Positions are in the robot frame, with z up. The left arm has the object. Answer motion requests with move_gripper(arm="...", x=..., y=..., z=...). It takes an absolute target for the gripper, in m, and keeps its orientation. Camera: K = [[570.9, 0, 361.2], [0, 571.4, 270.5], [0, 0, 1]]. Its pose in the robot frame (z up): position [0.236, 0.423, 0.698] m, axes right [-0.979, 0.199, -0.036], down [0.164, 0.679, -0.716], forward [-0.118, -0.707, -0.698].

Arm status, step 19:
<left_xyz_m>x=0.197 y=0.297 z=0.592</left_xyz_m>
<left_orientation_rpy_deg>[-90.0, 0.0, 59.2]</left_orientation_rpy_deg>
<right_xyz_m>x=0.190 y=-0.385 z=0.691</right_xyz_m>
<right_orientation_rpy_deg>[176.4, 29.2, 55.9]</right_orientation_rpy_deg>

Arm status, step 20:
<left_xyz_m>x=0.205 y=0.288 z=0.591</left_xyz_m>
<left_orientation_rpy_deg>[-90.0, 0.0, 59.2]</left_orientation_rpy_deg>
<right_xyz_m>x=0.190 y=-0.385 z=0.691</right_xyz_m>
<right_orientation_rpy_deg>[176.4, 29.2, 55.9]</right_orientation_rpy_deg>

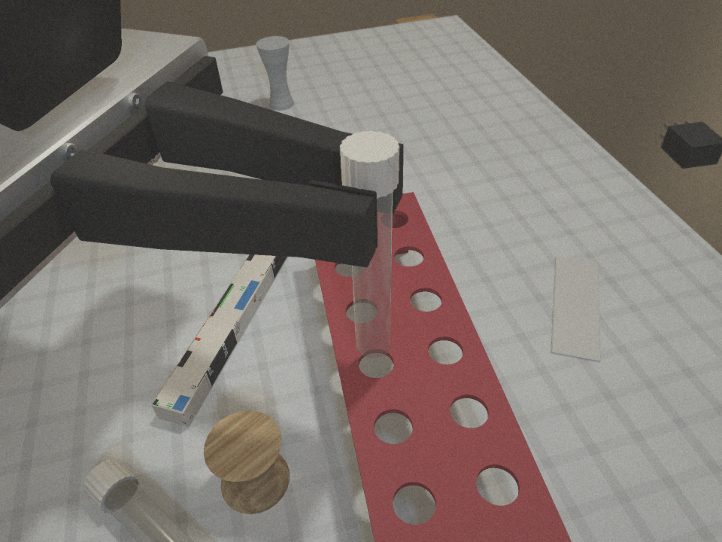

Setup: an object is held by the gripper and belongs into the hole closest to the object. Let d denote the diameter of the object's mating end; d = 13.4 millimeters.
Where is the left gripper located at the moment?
x=0.205 y=0.288 z=0.591
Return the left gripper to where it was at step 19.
move_gripper(arm="left", x=0.197, y=0.297, z=0.592)
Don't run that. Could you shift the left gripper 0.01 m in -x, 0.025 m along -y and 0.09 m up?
move_gripper(arm="left", x=0.195, y=0.263, z=0.681)
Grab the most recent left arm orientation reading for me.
[-90.0, 0.0, 59.2]
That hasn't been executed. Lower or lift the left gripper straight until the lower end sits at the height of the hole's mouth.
move_gripper(arm="left", x=0.205, y=0.288, z=0.580)
